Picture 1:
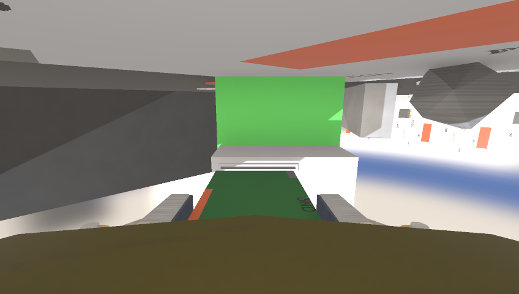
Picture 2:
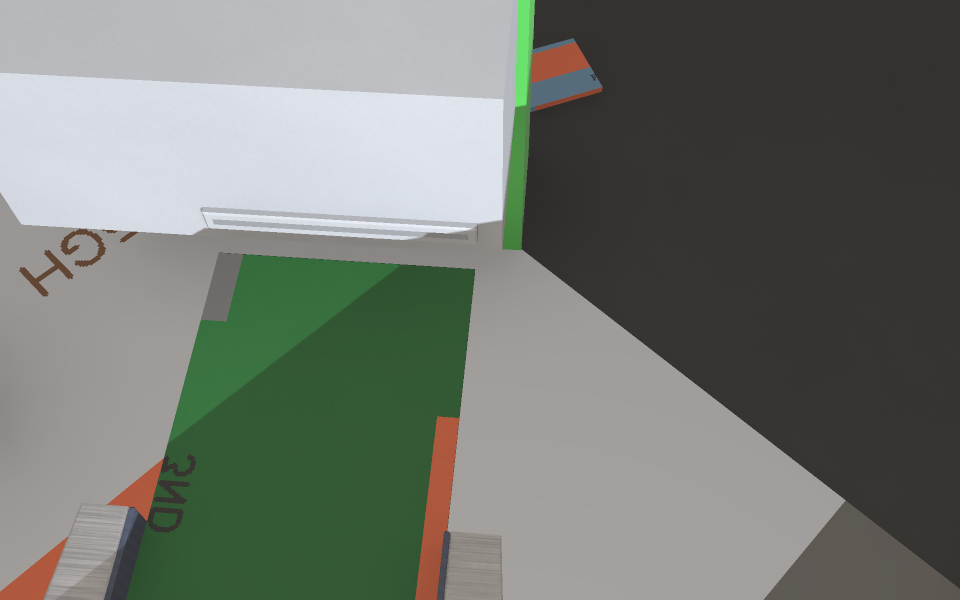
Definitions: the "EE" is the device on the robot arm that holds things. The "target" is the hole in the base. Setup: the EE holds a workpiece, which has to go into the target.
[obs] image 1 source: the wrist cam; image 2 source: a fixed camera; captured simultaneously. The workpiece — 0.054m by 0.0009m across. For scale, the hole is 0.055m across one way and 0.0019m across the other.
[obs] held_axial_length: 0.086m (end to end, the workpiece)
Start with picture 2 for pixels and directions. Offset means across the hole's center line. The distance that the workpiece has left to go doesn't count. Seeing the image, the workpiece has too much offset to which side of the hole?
The right
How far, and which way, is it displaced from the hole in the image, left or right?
2.6 mm right
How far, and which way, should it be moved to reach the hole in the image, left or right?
2.6 mm left
